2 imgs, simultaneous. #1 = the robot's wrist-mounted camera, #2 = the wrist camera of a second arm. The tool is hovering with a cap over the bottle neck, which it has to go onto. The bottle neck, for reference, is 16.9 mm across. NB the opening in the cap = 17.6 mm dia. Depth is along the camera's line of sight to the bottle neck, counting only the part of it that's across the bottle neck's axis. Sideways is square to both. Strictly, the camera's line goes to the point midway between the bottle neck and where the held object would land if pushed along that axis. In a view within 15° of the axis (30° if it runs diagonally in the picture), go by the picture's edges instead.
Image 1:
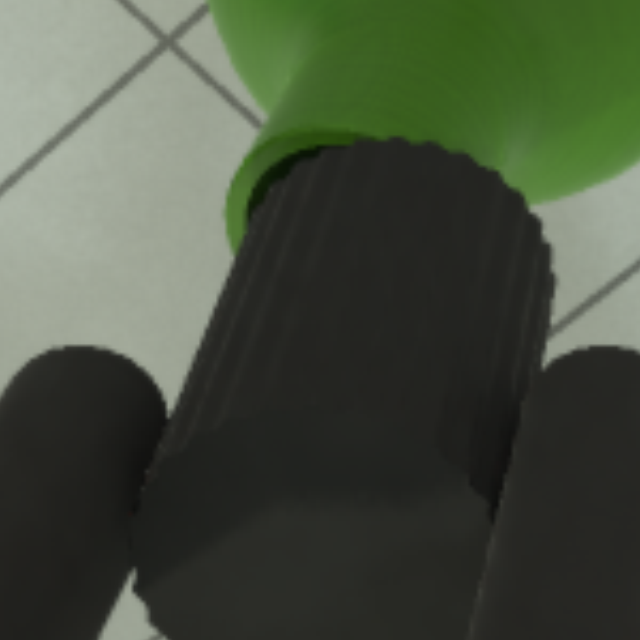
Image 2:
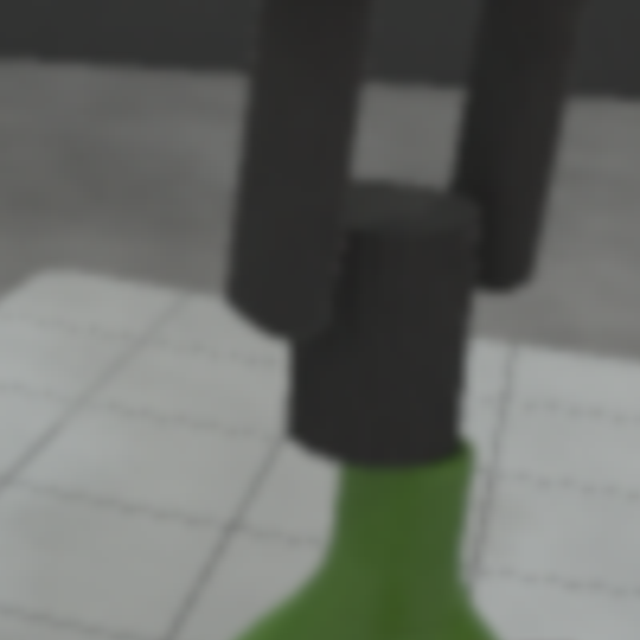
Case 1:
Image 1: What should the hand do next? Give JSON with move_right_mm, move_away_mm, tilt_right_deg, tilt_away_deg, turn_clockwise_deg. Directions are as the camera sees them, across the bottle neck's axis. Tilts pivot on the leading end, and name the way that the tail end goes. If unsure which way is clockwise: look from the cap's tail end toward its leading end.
{"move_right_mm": -4.6, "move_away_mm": -0.7, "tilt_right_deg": -4, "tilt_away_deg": 2, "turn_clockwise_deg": 0}
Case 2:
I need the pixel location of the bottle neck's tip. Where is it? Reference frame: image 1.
x=343, y=232
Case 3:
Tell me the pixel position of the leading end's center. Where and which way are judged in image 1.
x=399, y=274
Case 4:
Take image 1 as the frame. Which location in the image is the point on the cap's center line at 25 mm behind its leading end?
x=329, y=517
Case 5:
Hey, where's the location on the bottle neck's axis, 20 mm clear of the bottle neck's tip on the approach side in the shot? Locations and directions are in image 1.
x=257, y=416
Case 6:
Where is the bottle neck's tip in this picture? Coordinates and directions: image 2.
x=410, y=440
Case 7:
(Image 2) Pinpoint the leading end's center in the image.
x=373, y=430
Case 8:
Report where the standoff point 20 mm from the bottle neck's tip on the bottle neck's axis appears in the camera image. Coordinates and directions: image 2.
x=430, y=286
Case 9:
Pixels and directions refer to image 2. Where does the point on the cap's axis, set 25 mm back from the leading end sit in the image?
x=386, y=236
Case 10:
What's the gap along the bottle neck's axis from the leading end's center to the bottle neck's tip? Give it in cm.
0.09 cm
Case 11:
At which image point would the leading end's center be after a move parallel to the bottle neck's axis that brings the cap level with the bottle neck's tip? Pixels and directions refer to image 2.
x=372, y=437
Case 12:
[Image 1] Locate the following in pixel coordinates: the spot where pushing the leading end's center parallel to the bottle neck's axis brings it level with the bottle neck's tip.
x=402, y=266
